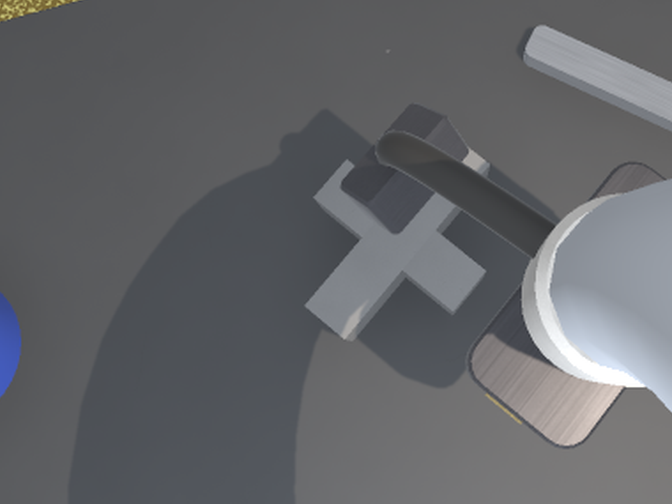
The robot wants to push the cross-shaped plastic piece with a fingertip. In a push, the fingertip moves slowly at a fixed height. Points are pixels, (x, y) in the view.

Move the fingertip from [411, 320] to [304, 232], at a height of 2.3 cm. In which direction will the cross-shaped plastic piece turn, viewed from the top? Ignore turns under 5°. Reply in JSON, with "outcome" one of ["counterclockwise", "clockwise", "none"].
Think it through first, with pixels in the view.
In the view, it goes mostly left.
The center of mass is at [400, 239].
The push's line passes below the center of mass.
Pushing left, below the center of mass, turns it clockwise.
Answer: {"outcome": "clockwise"}
